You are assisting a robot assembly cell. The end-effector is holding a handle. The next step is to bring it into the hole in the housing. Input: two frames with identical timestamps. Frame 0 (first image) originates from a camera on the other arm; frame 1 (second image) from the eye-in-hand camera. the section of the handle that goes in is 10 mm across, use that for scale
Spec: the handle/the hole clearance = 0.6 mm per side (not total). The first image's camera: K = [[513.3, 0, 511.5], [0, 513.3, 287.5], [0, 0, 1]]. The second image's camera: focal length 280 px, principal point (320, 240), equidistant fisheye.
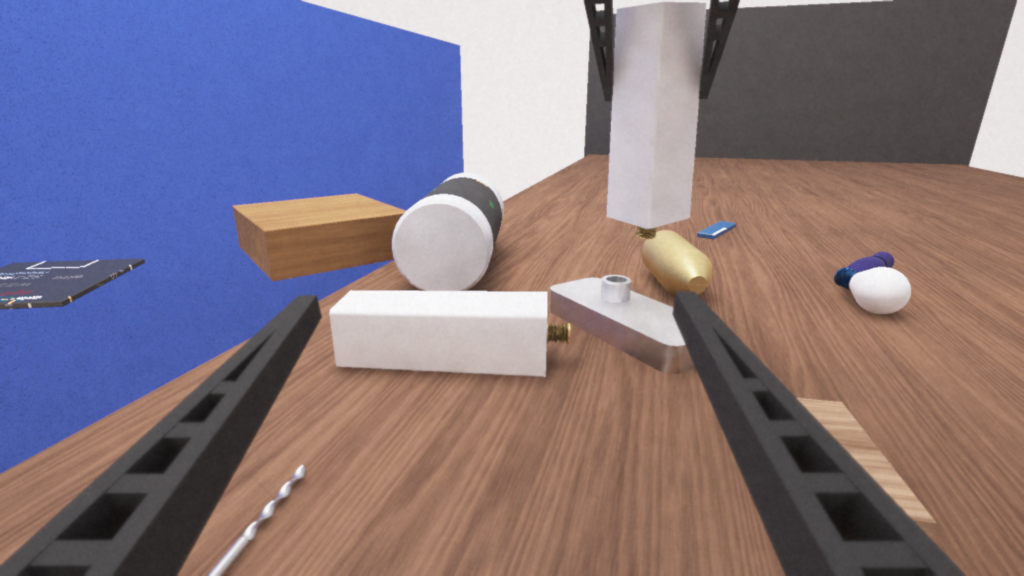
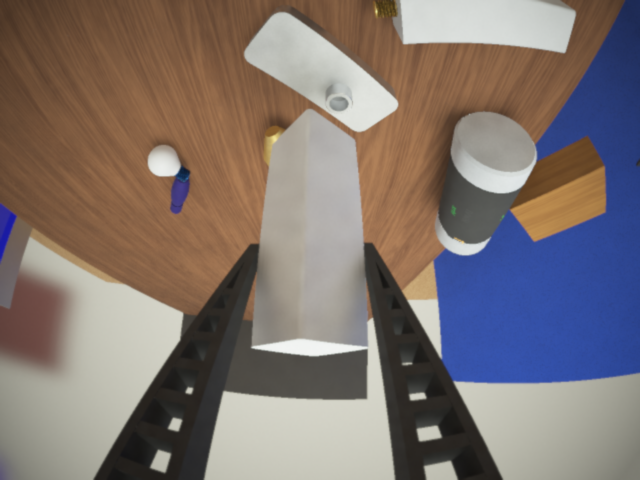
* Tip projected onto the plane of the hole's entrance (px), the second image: (315, 101)

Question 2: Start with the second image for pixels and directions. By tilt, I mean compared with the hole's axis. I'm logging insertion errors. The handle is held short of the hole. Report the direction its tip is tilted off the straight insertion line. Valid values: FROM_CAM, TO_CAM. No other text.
FROM_CAM

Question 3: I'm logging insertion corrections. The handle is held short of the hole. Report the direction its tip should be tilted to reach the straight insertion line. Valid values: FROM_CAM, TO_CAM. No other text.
TO_CAM
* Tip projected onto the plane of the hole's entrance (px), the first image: (642, 282)

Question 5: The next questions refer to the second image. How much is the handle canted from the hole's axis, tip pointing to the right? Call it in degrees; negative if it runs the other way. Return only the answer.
-1.4
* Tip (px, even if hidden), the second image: (313, 130)

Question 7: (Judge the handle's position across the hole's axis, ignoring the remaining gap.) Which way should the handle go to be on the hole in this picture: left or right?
right
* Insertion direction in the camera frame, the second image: [0.03, -0.91, 0.42]

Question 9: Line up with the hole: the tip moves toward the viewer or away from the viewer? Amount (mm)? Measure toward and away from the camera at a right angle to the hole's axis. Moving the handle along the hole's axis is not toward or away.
Away, 1.3 mm

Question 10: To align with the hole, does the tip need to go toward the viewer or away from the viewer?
Away
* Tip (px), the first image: (646, 236)
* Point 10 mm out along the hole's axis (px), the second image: (339, 114)
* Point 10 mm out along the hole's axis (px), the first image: (617, 261)
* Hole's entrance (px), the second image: (339, 104)
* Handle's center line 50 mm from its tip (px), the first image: (652, 134)
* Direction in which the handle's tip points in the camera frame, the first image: [0.05, 0.91, 0.40]
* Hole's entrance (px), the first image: (616, 279)
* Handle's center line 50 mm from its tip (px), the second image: (311, 209)

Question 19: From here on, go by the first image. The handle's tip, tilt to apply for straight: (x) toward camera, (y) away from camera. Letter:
x

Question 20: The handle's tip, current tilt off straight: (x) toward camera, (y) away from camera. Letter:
y
